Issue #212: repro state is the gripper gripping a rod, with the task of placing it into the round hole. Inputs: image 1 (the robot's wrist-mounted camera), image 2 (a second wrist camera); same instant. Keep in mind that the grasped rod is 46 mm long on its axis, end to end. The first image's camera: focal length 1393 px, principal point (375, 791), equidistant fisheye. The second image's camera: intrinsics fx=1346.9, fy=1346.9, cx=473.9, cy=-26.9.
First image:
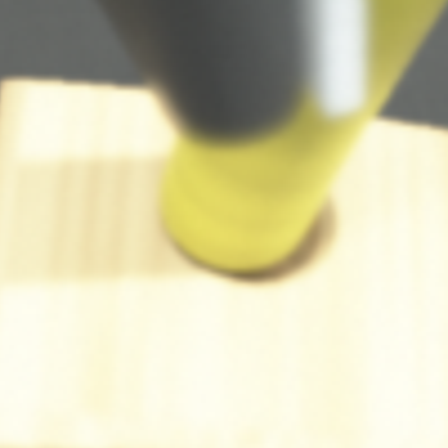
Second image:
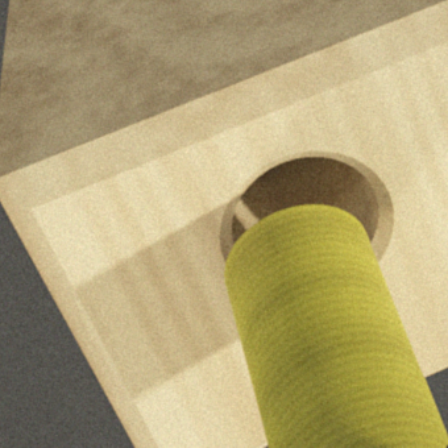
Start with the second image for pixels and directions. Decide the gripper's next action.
Tilt the rod's rear end 2° left and 11° to the near side, pivoting on its tip. Shift the rod 1.2 mm right and 0.8 mm to the near side. Then guide it straight in.
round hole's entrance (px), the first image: (249, 212)
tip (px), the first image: (234, 199)
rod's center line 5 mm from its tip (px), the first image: (250, 164)
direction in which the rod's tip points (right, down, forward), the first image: [-0.27, 0.01, 0.96]
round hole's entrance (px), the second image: (308, 228)
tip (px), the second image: (297, 262)
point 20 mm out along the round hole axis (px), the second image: (368, 432)
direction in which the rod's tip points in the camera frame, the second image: [-0.33, -0.51, 0.79]
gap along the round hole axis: 2.1 mm
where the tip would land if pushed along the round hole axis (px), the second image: (292, 244)
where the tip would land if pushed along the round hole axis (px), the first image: (229, 218)

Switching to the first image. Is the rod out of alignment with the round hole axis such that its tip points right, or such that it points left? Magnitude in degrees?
3° left

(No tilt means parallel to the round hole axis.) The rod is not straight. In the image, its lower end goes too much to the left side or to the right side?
left

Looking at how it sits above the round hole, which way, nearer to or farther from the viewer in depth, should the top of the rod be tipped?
Away from the viewer

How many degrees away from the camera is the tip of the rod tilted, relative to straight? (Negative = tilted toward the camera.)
11°
